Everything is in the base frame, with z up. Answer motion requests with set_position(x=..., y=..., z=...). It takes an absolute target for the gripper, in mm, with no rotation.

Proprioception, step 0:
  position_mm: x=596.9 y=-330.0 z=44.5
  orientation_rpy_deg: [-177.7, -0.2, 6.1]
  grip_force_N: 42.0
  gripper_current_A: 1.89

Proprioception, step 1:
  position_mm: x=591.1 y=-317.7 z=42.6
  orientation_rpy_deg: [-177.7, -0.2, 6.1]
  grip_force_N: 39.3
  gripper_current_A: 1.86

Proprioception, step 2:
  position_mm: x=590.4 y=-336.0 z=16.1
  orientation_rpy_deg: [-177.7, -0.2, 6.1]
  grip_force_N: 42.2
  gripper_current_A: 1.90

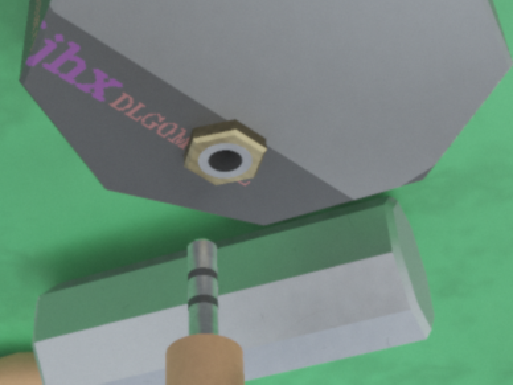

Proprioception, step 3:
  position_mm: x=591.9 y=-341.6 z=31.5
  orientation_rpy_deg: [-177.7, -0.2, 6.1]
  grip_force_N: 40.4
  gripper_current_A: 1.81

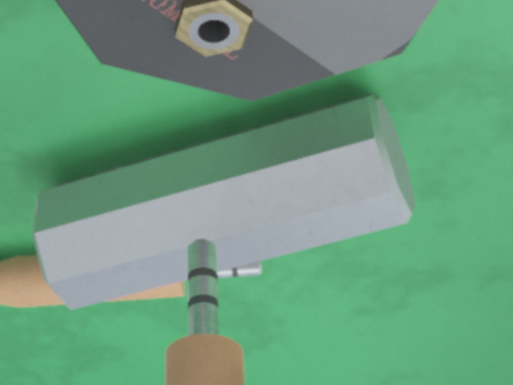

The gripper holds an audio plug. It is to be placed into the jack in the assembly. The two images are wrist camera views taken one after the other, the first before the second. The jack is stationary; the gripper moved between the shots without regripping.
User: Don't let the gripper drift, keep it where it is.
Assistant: set_position(x=591.9, y=-341.6, z=31.5)
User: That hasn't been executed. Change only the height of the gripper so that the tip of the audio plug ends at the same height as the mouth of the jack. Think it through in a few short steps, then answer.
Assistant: Now at x=591.9 y=-341.6 z=31.5
Move by x=0.0 y=0.0 z=-18.0
x: 591.9 + 0.0 = 591.9
y: -341.6 + 0.0 = -341.6
z: 31.5 - 18.0 = 13.5
Final answer: set_position(x=591.9, y=-341.6, z=13.5)
